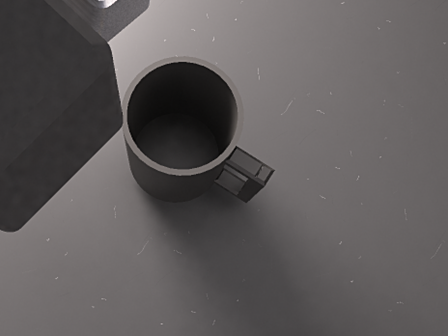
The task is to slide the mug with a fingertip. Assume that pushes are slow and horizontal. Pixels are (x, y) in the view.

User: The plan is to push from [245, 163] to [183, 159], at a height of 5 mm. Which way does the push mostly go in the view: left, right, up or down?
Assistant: left

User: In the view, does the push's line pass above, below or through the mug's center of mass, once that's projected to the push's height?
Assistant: Through it

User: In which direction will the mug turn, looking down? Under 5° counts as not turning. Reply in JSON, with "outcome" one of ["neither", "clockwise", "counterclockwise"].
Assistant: {"outcome": "neither"}
